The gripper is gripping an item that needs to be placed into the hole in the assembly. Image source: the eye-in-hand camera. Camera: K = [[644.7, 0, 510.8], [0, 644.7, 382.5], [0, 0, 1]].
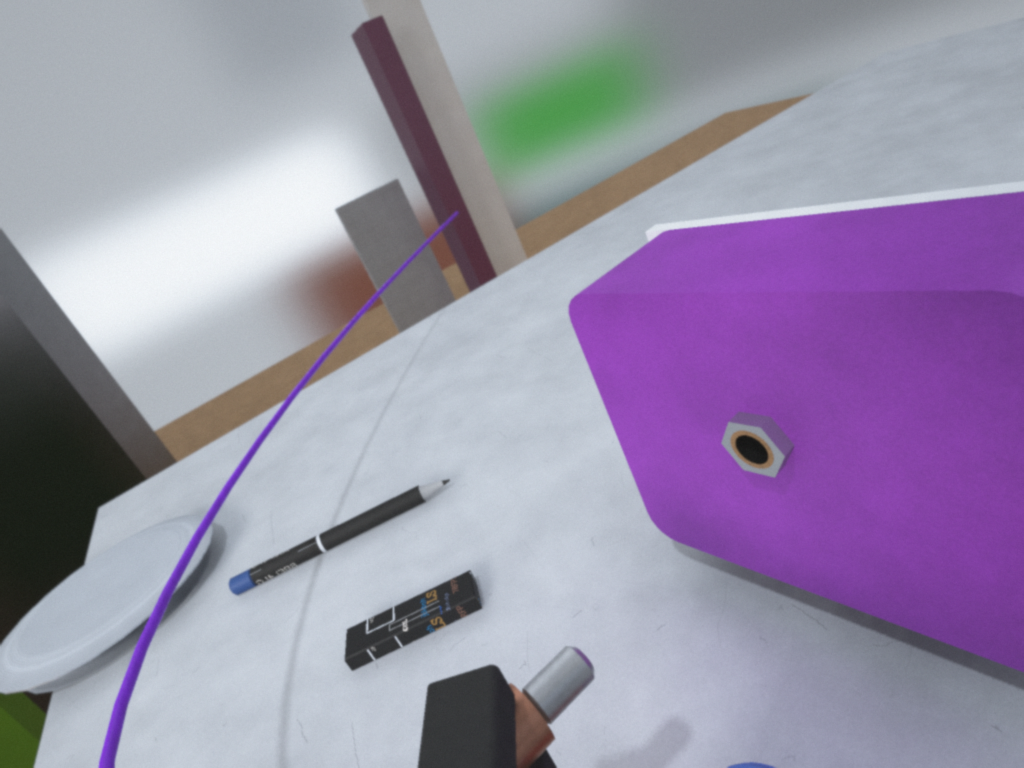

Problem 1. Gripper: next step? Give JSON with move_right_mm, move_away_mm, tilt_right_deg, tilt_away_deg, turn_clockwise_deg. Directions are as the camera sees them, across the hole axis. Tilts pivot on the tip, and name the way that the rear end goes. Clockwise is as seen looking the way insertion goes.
{"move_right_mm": -2.9, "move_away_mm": -3.3, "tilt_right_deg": 3, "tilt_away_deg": -3, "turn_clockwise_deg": 0}
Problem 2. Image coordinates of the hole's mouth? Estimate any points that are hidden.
[751, 449]
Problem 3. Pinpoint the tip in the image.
[583, 658]
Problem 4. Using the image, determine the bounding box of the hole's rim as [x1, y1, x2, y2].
[735, 434, 768, 464]
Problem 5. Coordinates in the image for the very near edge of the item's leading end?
[586, 655]
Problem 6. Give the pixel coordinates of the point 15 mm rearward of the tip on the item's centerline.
[527, 714]
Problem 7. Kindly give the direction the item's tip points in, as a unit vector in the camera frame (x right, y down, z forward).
[0.74, -0.54, 0.39]
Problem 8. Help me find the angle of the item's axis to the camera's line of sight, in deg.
77 degrees
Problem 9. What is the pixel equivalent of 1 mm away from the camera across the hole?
2.6
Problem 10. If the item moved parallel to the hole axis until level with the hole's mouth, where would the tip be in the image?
[756, 464]
